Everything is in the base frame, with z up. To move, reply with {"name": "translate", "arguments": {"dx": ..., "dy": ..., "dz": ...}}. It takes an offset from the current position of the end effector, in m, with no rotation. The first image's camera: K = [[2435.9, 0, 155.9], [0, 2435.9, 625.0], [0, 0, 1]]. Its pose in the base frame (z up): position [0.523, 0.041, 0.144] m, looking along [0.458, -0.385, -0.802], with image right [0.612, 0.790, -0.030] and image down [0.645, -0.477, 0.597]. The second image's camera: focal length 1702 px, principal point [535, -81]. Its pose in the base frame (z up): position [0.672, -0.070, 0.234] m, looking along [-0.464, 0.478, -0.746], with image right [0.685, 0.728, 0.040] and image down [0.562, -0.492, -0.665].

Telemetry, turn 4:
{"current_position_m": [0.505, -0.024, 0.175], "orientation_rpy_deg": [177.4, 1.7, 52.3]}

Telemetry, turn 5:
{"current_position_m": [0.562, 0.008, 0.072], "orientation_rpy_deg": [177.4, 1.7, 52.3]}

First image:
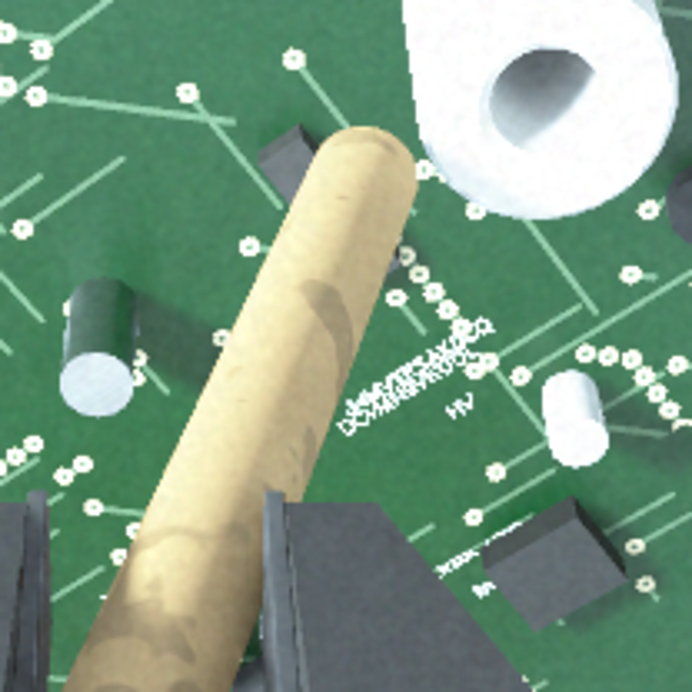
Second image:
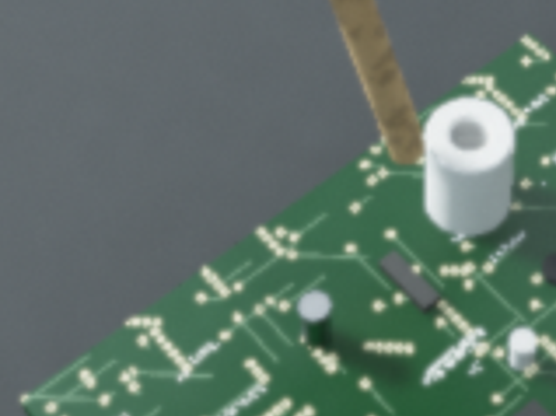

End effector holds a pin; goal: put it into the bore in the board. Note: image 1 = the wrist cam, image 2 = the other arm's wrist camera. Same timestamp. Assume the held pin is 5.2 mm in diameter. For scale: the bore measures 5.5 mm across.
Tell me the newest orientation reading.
[177.4, 1.7, 52.3]
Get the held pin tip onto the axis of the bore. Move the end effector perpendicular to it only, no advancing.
{"name": "translate", "arguments": {"dx": 0.003, "dy": 0.009, "dz": 0.000}}
